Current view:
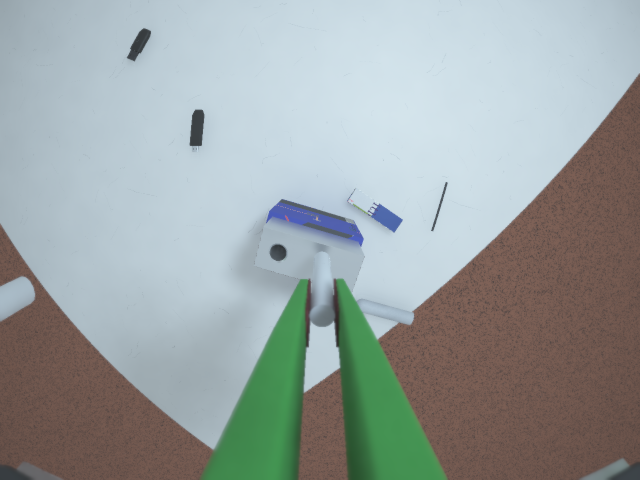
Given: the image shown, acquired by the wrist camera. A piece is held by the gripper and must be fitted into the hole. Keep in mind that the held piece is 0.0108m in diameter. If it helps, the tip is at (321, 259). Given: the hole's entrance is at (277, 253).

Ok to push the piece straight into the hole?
No. Move the piece 31 mm left and 8 mm away from the camera. Then guide it straight in.
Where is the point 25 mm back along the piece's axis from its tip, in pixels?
(322, 270)
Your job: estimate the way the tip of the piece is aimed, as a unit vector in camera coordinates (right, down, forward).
[0.00, -0.23, 0.97]
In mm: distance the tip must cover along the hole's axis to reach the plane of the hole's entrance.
16 mm
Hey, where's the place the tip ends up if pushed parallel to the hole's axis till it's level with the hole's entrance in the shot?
(321, 252)
